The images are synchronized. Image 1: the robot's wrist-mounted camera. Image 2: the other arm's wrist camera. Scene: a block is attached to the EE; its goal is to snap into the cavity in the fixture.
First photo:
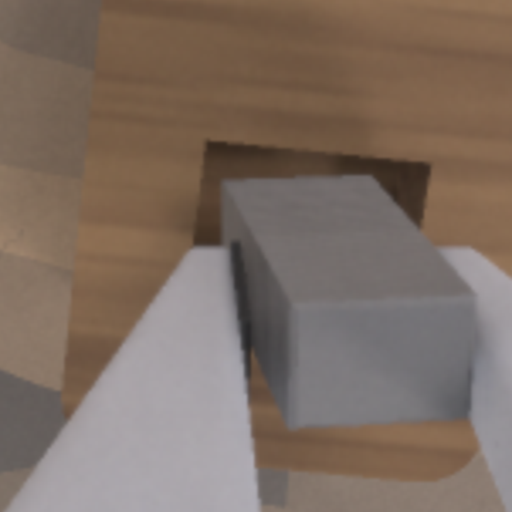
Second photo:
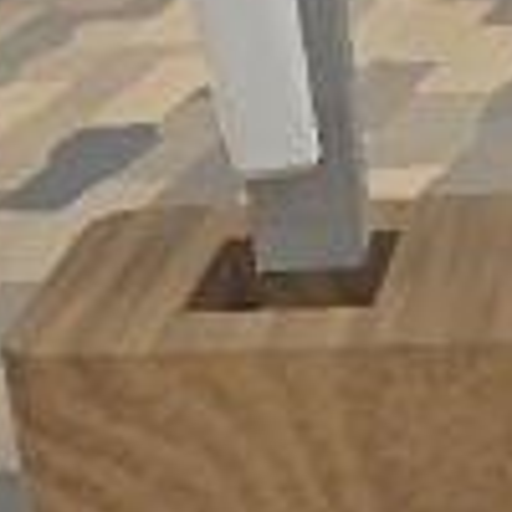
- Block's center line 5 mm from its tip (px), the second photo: (309, 194)
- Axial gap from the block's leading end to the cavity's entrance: 2.3 mm
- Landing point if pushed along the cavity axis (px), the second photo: (317, 264)
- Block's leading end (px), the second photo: (315, 241)
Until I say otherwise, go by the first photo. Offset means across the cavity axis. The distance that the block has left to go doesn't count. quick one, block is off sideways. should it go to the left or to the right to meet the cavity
to the right
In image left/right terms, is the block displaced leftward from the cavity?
Yes
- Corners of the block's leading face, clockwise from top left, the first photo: (227, 183), (363, 178), (360, 269), (225, 275)
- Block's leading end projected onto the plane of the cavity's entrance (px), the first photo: (292, 219)
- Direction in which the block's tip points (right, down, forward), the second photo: [0.07, 0.88, 0.48]
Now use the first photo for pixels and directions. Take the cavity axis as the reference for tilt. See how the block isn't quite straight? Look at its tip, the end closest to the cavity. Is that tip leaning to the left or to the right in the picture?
Left
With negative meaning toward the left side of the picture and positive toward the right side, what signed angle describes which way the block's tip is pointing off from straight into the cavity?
-6°
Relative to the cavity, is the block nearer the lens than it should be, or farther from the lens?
Nearer
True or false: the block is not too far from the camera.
True
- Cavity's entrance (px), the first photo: (306, 239)
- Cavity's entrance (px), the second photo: (295, 270)
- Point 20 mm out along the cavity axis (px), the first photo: (332, 316)
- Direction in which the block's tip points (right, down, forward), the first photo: [-0.12, -0.25, 0.96]
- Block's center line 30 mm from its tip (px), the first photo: (375, 352)
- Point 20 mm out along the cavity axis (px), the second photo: (273, 68)
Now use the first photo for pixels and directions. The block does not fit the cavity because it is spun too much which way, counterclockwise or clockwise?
counterclockwise
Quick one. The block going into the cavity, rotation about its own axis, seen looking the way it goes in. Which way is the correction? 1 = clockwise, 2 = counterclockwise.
1
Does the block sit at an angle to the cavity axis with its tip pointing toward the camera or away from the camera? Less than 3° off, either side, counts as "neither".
neither
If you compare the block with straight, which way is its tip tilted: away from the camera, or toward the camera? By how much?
Toward the camera, 2 degrees
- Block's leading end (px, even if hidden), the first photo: (294, 227)
